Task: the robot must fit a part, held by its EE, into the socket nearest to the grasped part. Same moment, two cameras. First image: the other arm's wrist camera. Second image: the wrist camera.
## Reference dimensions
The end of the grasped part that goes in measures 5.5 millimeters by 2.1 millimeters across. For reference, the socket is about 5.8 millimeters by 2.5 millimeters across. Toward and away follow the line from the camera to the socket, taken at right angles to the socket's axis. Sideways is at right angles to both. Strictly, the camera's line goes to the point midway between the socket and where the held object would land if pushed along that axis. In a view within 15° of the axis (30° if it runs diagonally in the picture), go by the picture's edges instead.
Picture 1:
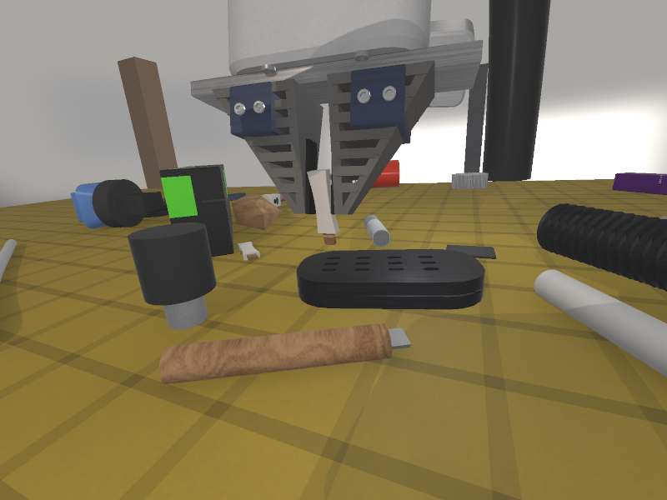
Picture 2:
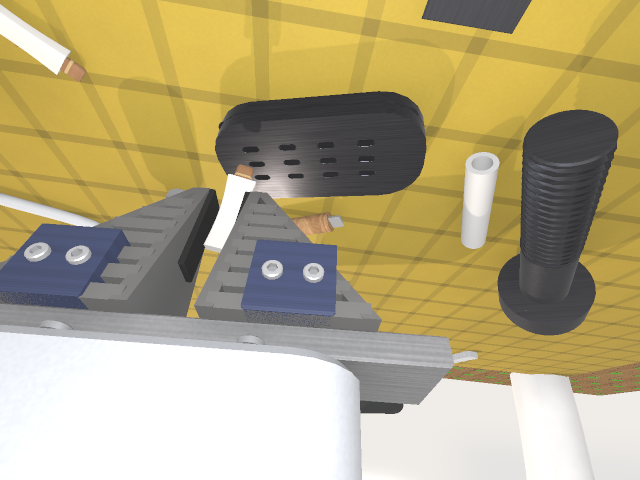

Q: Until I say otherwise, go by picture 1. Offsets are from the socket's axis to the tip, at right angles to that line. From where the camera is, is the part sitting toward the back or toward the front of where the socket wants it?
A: front

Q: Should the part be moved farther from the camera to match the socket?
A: Yes

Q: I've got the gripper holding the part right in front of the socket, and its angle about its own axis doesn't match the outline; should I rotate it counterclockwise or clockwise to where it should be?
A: Rotate it 25.8° counterclockwise.

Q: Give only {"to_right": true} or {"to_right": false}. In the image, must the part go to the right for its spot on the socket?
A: {"to_right": true}

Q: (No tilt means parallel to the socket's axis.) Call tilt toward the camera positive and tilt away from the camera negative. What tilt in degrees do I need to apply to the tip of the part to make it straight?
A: +3.2°

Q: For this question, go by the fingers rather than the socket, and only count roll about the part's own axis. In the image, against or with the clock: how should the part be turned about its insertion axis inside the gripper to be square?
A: against the clock

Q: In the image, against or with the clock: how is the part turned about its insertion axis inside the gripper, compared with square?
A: with the clock

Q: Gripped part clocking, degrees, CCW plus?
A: -15.1°

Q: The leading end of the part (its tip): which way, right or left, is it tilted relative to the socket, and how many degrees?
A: Right, 5.5°
